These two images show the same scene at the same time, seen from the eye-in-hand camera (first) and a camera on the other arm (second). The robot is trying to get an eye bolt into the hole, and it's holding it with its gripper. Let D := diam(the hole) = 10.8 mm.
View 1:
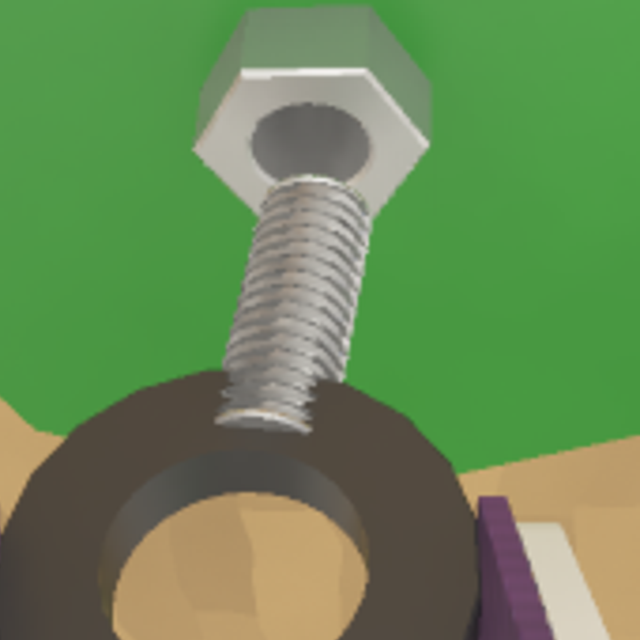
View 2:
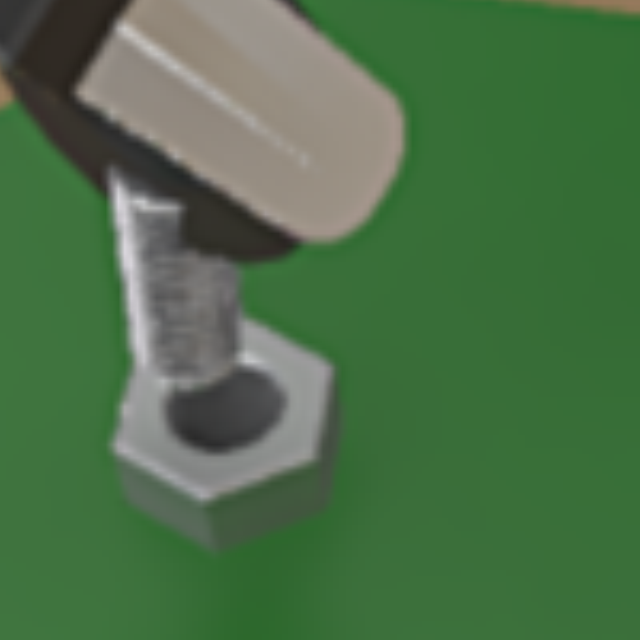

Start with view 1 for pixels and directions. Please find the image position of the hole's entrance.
(310, 151)

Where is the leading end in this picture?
(317, 212)

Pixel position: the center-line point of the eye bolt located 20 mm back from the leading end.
(276, 399)

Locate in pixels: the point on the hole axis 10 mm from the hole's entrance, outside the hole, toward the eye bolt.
(304, 234)

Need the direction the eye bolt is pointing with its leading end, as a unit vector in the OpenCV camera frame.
[0.19, -0.81, 0.55]

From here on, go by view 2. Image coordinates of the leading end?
(188, 345)

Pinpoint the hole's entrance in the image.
(223, 403)

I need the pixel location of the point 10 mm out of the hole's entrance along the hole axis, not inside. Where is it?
(208, 331)

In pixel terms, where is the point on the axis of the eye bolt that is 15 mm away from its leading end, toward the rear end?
(177, 240)

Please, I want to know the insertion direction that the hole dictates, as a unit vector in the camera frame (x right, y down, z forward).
[0.03, 0.64, 0.77]

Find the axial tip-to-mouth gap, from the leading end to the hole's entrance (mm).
8.9

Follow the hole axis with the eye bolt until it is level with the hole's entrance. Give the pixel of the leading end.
(203, 409)

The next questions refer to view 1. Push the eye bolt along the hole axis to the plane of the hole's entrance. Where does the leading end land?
(321, 138)

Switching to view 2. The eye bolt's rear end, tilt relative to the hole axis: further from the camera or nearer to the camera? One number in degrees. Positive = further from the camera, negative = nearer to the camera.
-4.9

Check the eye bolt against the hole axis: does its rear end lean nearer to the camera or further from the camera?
nearer

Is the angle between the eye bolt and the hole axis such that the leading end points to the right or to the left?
left

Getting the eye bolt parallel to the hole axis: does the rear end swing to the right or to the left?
left

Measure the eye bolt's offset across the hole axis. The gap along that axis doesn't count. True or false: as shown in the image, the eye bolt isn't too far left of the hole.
False
